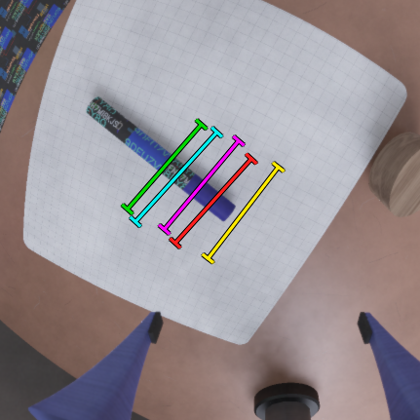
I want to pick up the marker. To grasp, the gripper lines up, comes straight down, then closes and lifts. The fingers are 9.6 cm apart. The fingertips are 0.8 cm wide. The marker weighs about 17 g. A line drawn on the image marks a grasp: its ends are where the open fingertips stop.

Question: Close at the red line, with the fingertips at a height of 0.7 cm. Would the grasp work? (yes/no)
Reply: yes
